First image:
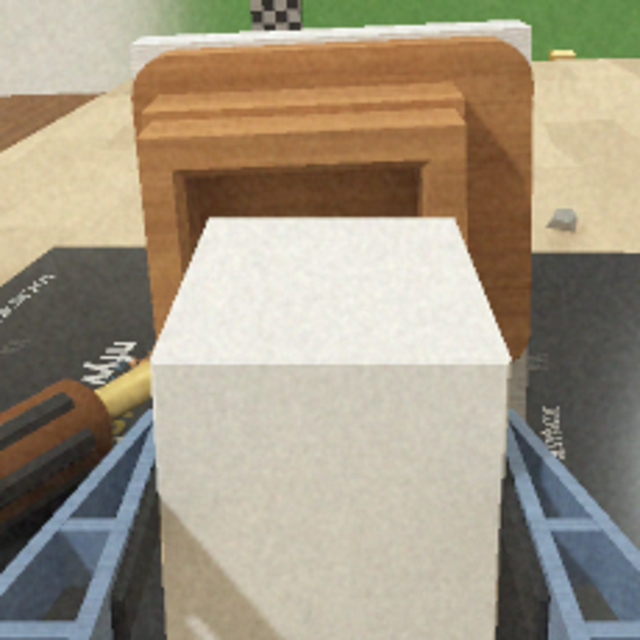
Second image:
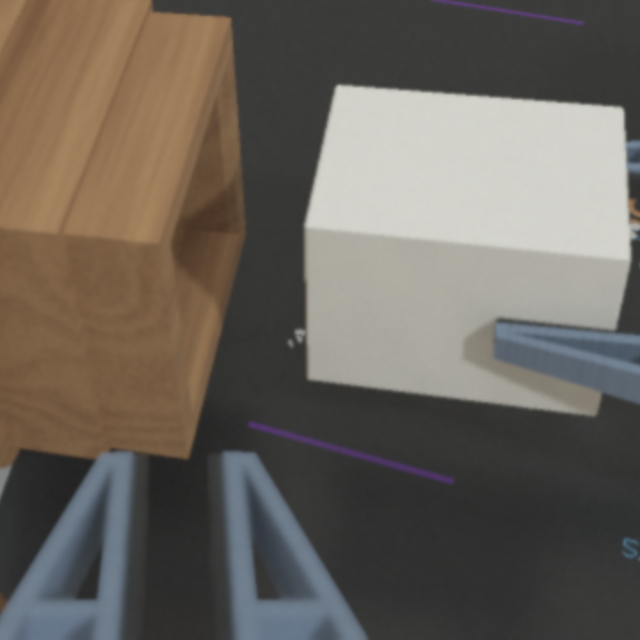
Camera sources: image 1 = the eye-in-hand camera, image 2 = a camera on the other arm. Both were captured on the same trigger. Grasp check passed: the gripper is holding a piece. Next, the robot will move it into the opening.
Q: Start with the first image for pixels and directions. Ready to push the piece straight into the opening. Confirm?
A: Not yet. Turn the piece 3° anticlockwise, as seen from its rear end. Shift the piece 4.7 mm to the left. Then push it straight in.

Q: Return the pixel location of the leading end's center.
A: (331, 329)

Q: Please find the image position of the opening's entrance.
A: (308, 286)

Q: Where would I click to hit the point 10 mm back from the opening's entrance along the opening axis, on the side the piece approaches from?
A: (307, 305)

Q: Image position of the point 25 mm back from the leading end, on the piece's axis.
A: (331, 395)

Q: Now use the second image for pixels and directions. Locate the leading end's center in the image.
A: (321, 231)

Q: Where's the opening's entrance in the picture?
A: (209, 237)

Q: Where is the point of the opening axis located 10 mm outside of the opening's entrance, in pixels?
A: (257, 242)

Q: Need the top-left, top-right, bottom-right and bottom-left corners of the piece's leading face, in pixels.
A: (335, 85), (334, 234), (306, 378), (304, 226)

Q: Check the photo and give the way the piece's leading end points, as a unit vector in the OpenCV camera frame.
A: [-0.97, -0.09, 0.22]

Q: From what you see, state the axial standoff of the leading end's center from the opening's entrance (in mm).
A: 22.5 mm

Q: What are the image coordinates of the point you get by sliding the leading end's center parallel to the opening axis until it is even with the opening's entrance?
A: (214, 220)

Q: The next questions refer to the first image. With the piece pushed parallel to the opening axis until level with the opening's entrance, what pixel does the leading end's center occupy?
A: (331, 284)
